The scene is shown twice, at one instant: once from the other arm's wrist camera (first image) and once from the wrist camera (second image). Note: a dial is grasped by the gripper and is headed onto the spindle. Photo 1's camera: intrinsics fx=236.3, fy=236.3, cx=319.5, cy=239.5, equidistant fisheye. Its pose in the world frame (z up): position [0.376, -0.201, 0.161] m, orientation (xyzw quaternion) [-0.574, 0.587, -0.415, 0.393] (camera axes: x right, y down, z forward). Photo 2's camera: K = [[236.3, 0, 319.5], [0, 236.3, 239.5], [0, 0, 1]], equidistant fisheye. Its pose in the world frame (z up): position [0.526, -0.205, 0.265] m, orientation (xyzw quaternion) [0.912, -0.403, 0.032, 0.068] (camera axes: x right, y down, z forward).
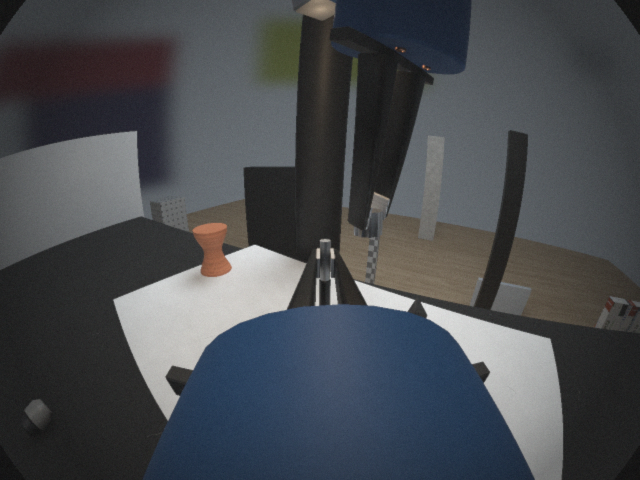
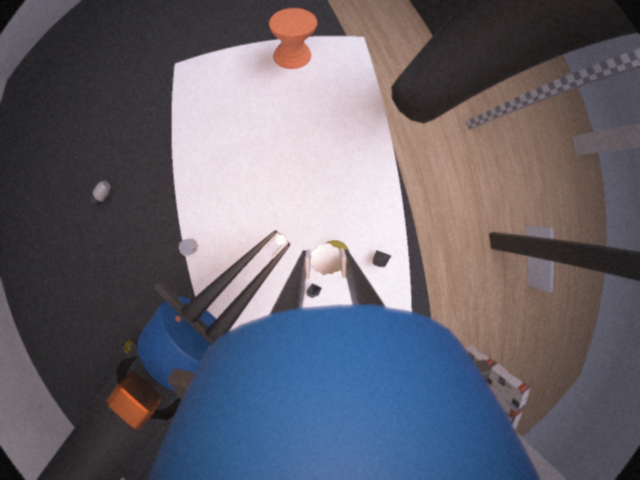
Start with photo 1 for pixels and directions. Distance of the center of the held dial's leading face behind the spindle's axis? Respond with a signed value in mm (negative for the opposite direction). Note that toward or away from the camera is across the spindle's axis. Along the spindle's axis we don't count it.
+14

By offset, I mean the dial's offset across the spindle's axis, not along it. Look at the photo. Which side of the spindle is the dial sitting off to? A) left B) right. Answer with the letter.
B

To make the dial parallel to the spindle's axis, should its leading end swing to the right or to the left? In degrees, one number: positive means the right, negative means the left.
-2

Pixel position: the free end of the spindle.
(325, 240)

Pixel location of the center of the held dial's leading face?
(367, 233)

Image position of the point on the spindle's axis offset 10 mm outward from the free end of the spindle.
(325, 224)

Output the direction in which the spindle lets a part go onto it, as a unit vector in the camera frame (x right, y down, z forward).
[0.00, 0.97, 0.26]

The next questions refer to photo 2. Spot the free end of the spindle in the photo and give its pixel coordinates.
(280, 239)

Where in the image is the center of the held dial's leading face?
(323, 257)

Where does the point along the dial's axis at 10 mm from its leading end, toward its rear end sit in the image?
(325, 258)

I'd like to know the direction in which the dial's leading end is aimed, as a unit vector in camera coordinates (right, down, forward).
[-0.11, -0.02, 0.99]

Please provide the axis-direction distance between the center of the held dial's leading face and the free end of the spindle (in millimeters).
2 mm

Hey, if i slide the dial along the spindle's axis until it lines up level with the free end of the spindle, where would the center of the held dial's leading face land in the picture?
(322, 257)

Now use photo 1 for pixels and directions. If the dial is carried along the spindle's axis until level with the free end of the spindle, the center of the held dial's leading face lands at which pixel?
(367, 236)
